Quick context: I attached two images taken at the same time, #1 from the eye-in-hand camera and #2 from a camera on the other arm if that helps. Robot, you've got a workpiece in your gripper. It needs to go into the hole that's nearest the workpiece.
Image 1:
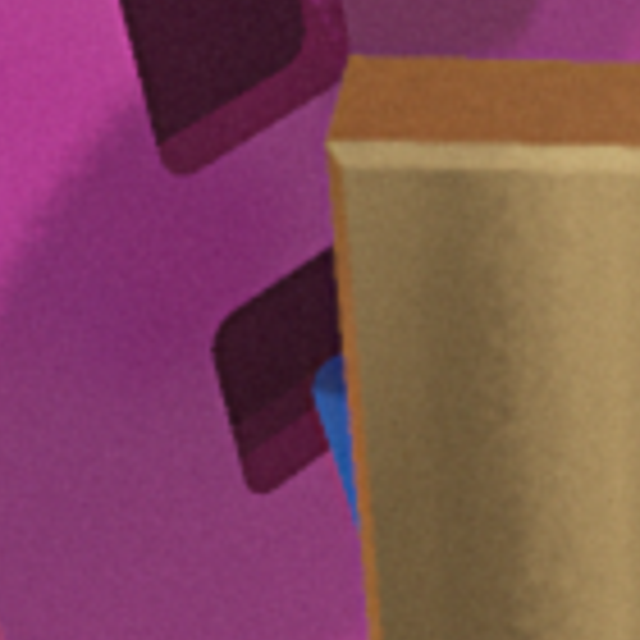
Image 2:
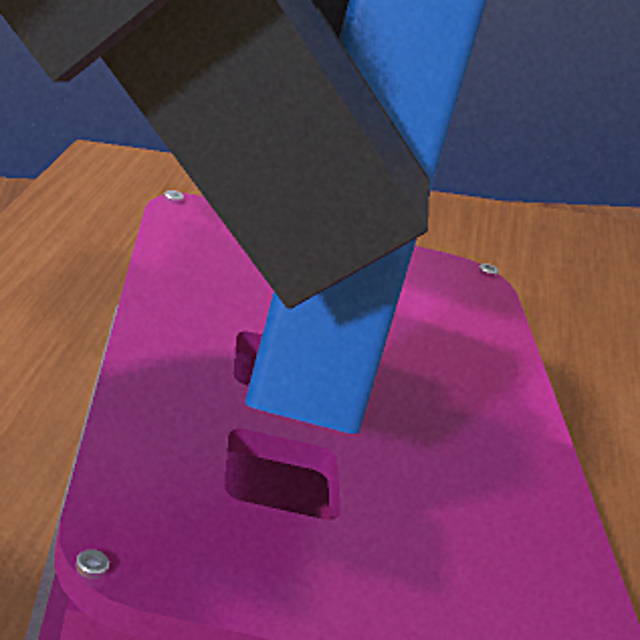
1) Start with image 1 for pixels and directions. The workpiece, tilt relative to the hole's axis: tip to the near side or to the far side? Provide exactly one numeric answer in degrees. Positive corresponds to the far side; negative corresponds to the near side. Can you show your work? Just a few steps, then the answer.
If it were straight, the workpiece would be seen about 53° from end-on
It's seen about 38° from end-on
Its rear end leans 53 - 38 = 15° to the near side, so its tip points to the far side
Answer: 15
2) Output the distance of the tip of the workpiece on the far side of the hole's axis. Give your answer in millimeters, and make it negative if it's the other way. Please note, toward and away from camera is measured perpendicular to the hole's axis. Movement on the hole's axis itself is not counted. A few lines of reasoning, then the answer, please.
Image 1: tip at (426, 427), hole at (316, 359)
Image 2: tip at (302, 406), hole at (282, 472)
Let g be the gap along the axis, d the offset away from image 1's camera, and s the offset downward in image 1
s ≈ 0.4 mm
In image 1 it looks 9.3 mm out along the axis: 0.76 g + 0.65 d = 9.3
In image 2 it looks 9.9 mm out along the axis: 0.8 g - 0.41 d - 0.44 s = 9.9
Solving: g = 12.5 mm, d = -0.3 mm
Answer: -0.3
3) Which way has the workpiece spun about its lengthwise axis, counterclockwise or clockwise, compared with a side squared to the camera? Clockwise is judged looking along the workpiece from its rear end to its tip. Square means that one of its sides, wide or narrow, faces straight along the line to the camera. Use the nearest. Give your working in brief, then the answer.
Across its tip, its midline runs from (395, 325) to (456, 526)
Square to the camera, that would run from (449, 318) to (403, 537)
So it's rolled about 35° counterclockwise
Answer: counterclockwise
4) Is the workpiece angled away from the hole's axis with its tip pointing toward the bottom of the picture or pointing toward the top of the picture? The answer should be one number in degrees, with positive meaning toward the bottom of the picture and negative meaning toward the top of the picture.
11
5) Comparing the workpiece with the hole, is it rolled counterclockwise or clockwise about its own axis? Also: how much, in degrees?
clockwise, 7 deg
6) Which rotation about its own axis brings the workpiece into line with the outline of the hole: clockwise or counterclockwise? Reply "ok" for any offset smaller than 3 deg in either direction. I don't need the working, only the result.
counterclockwise
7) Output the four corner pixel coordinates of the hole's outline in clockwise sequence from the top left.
(204, 329), (382, 210), (416, 386), (251, 507)
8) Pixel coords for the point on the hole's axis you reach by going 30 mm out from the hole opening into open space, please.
(609, 524)
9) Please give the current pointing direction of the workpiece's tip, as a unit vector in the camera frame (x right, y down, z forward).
[-0.70, -0.12, 0.71]
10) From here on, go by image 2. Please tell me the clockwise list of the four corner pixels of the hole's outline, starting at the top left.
(229, 425), (336, 449), (341, 523), (223, 496)
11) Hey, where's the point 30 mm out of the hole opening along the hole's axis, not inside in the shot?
(343, 302)
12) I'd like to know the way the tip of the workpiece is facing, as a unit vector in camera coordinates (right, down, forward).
[-0.22, 0.93, 0.29]
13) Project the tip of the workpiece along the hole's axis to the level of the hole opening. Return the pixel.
(279, 471)
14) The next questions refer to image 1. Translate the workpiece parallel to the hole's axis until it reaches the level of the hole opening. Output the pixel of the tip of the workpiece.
(311, 362)
